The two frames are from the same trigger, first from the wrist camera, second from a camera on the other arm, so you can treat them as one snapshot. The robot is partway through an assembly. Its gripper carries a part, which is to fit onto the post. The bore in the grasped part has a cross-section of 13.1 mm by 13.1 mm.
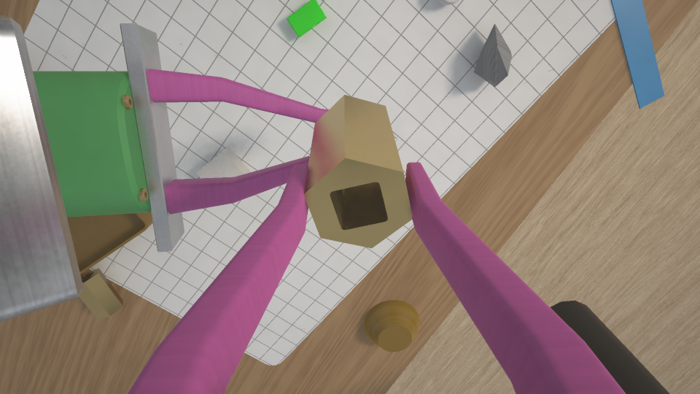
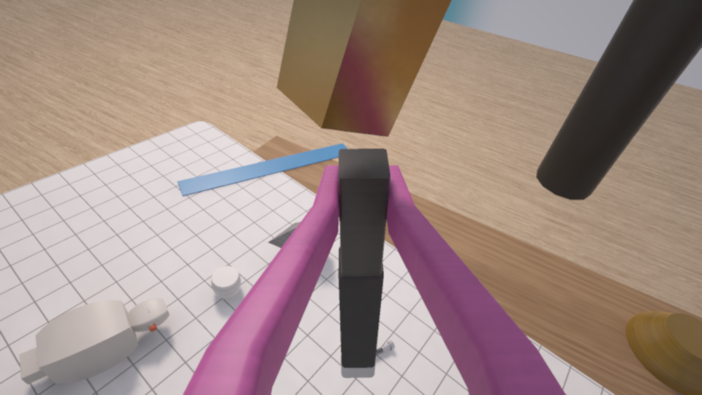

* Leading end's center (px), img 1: [354, 133]
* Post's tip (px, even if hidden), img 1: [346, 141]
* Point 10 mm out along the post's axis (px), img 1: [347, 145]
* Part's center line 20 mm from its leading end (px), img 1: [356, 159]
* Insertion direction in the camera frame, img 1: [-0.04, -0.28, 0.96]
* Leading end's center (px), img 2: [341, 99]
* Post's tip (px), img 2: [363, 162]
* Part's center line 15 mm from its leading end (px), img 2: [363, 35]
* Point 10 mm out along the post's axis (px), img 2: [364, 128]
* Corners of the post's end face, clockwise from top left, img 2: [338, 148], [386, 148], [391, 178], [338, 178]
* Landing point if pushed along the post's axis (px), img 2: [342, 157]
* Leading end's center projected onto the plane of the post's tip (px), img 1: [352, 128]

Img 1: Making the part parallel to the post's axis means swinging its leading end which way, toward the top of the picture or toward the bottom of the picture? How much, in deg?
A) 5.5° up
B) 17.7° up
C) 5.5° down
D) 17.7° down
D

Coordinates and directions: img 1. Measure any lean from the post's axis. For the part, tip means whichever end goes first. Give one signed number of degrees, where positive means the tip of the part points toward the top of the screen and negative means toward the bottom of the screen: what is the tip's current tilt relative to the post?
17.7

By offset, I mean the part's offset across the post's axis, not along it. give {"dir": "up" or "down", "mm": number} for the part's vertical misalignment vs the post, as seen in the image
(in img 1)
{"dir": "up", "mm": 5}

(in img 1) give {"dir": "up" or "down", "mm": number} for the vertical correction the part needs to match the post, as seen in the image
{"dir": "down", "mm": 5}

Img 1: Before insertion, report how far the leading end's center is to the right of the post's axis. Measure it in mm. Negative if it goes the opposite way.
2

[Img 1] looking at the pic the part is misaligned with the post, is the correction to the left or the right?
to the left

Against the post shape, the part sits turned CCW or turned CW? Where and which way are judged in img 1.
CCW

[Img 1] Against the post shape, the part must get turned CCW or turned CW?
CW

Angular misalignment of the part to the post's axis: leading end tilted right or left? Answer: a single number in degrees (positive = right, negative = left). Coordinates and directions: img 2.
-17.7
